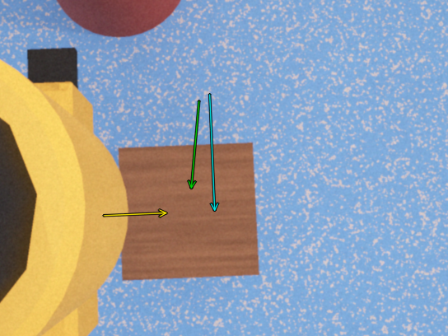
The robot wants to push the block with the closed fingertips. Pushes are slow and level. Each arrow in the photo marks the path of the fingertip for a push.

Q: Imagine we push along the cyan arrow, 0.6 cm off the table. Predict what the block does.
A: It slides, and turns clockwise by about 25° (seen from above).
